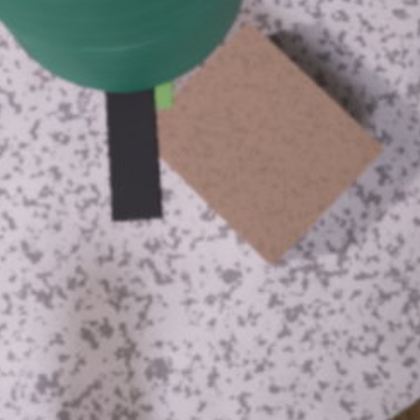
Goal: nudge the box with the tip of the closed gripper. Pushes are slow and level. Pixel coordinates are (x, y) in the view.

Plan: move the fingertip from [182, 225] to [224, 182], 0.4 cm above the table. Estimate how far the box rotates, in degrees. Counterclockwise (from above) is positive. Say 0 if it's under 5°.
0
